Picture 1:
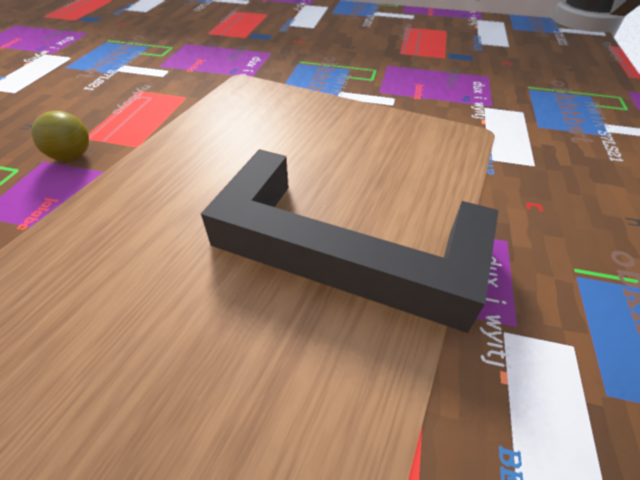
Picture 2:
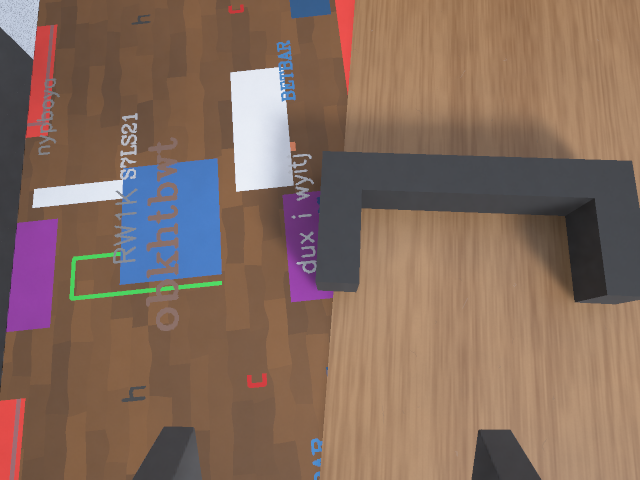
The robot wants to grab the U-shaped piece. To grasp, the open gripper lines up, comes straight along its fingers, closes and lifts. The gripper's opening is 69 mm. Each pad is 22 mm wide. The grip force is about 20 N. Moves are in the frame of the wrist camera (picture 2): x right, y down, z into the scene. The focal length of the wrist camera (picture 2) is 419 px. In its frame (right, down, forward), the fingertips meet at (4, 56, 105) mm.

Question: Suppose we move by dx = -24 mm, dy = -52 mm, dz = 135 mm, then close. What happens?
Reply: A finger hits the U-shaped piece on the way in.

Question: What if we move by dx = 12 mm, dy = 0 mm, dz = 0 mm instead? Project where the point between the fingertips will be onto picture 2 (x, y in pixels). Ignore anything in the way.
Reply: (383, 462)

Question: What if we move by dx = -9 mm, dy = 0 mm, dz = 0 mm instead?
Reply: (298, 462)

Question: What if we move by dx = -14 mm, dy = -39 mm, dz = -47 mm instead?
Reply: (247, 358)

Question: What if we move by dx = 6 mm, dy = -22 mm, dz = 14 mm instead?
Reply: (352, 358)

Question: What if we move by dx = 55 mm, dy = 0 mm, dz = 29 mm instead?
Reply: (501, 414)

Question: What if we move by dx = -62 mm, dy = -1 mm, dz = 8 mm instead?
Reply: (104, 444)

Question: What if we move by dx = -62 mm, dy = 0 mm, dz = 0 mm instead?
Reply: (90, 462)

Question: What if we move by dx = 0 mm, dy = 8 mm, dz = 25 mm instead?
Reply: (332, 444)
